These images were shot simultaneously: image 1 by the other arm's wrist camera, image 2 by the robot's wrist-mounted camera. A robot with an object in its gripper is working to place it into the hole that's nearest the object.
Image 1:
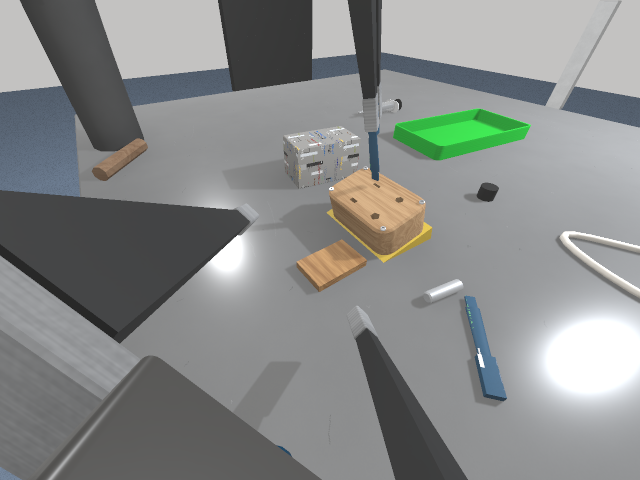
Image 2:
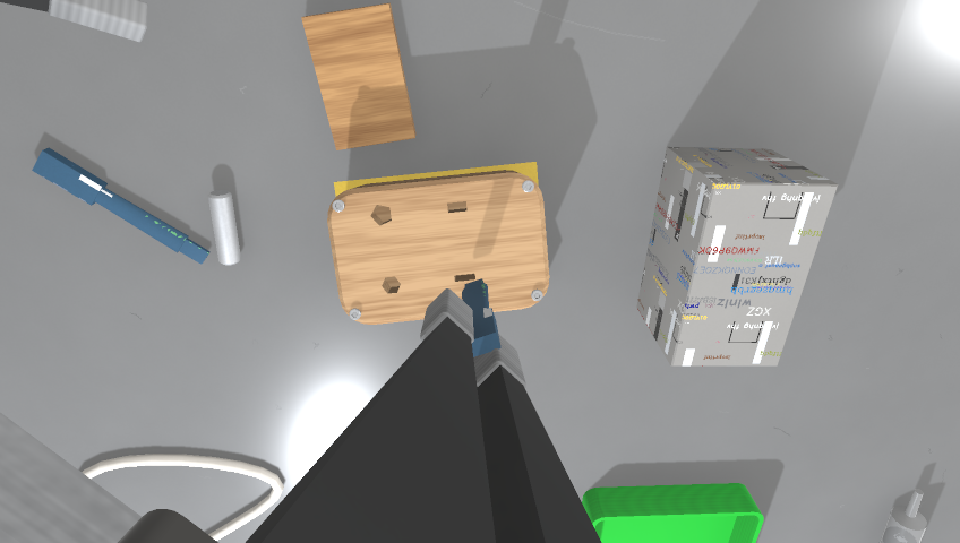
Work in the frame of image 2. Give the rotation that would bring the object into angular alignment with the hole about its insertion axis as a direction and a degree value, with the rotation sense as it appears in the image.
clockwise 13 deg
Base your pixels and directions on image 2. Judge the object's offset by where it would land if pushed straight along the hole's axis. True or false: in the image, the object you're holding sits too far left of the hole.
False
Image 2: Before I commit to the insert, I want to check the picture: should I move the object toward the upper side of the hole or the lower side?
Move it toward the upper side in the picture.
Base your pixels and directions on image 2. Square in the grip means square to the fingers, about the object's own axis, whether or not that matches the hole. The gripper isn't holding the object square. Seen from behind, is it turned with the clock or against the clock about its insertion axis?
It's turned with the clock.
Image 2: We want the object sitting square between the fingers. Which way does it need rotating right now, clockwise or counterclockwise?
It needs rotating counterclockwise, by 28°.
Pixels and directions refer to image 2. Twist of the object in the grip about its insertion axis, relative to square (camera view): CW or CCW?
CW
